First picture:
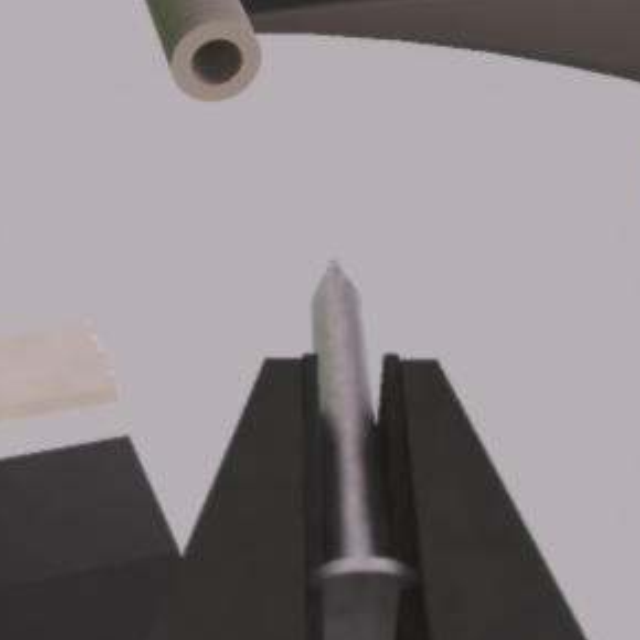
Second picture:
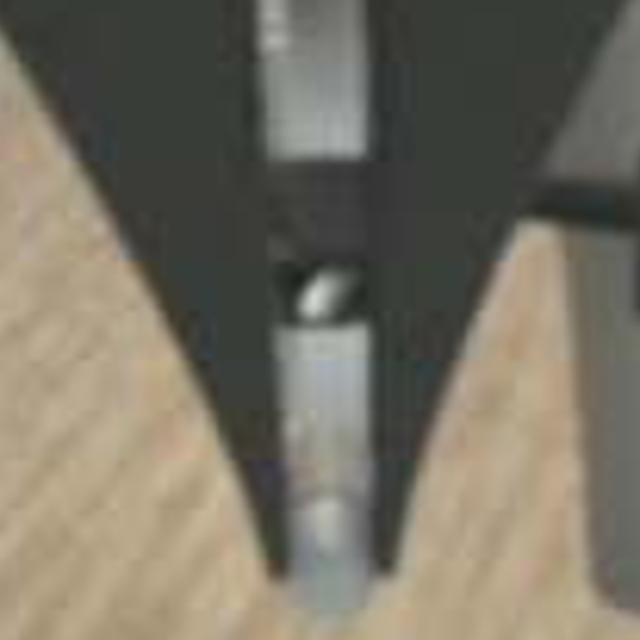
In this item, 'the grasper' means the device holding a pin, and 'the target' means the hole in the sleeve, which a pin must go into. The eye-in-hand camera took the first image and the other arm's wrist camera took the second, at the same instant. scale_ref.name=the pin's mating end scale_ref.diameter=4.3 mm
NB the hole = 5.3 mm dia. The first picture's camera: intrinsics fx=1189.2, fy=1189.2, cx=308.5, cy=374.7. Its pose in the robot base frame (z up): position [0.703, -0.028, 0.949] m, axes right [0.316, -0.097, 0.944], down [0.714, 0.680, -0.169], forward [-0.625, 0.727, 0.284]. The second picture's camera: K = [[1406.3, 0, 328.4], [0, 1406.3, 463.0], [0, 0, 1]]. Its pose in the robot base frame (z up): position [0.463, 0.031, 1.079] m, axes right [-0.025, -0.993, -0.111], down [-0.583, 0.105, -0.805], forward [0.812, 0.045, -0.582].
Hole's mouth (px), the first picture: (216, 62)
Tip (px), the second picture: (308, 316)
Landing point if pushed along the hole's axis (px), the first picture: (249, 73)
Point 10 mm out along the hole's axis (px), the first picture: (240, 120)
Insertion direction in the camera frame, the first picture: [-0.28, -0.72, 0.64]

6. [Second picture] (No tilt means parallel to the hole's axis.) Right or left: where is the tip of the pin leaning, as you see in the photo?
left

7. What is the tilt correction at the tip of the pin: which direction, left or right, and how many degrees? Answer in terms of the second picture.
Right, 10°

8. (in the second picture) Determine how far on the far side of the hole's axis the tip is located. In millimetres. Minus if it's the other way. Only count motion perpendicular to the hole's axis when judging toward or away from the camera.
-3

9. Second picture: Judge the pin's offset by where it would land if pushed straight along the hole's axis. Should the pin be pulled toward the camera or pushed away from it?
pushed
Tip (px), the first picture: (333, 262)
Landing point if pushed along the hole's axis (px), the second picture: (310, 429)
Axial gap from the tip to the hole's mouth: 29 mm
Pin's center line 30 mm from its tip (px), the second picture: (342, 273)
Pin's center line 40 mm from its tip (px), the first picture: (361, 622)

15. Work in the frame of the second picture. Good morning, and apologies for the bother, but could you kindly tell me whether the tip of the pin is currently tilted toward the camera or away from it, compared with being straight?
Toward
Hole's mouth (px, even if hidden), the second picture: (327, 452)
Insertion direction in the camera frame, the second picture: [0.02, 0.55, -0.83]
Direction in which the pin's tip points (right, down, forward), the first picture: [-0.03, -0.62, 0.79]
